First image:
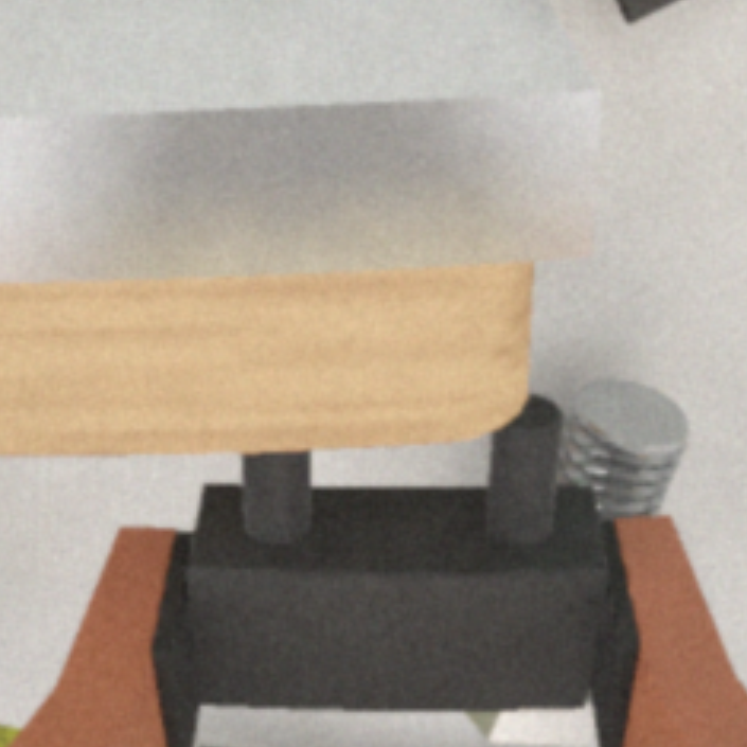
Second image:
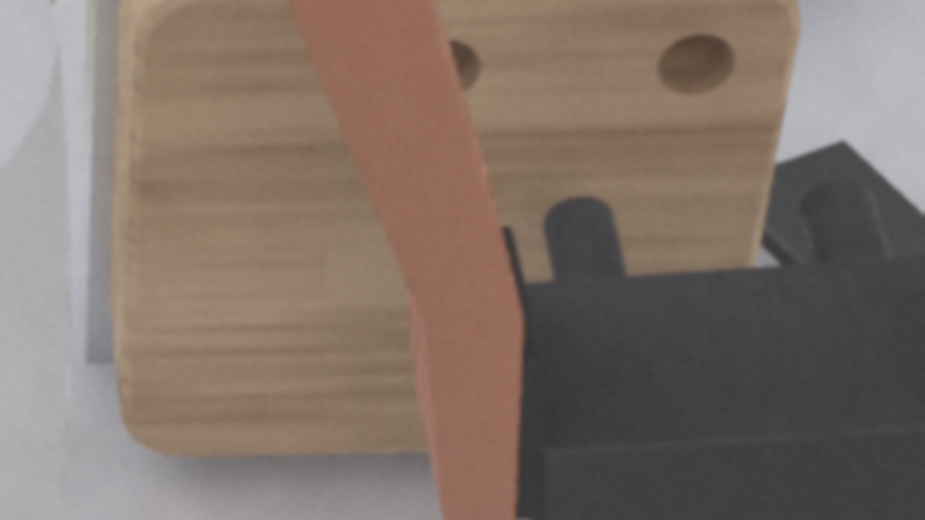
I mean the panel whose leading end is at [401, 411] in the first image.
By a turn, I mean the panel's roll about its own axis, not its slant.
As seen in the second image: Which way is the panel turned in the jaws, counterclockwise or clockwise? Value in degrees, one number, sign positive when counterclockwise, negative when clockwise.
+0.6
